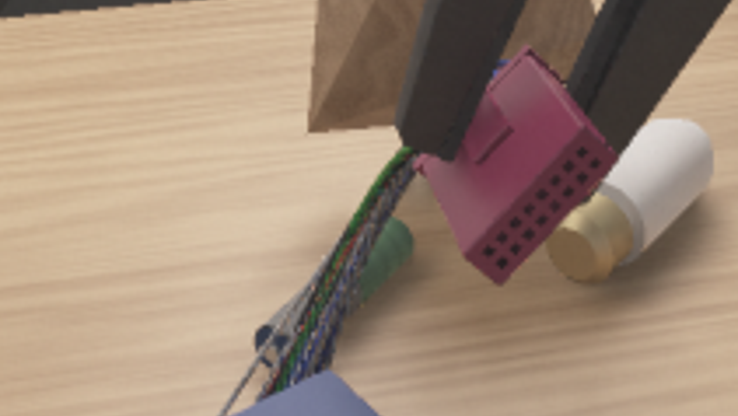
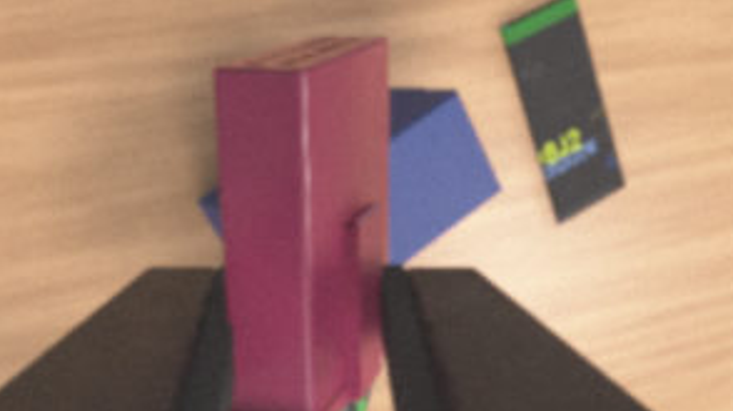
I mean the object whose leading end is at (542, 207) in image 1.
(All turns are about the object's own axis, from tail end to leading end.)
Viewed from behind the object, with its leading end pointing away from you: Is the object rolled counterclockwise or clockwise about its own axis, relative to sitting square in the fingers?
Counterclockwise
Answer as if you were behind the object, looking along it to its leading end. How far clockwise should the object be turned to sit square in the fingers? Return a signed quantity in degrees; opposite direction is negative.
20
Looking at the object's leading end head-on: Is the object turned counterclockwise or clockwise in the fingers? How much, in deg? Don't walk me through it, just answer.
Clockwise, 20 deg
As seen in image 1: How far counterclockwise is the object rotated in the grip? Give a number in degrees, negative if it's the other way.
-20
